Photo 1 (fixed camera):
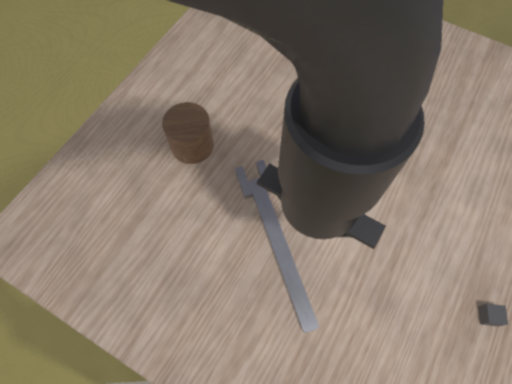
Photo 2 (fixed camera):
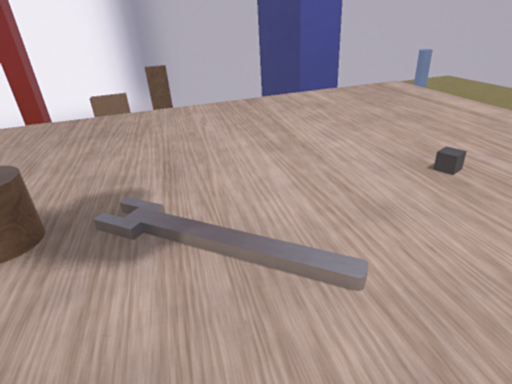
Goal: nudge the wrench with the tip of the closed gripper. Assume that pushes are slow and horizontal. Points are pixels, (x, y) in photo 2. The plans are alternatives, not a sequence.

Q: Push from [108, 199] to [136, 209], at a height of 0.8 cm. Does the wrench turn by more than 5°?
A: No

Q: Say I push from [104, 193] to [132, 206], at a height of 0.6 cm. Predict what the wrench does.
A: It slides along with almost no turn.
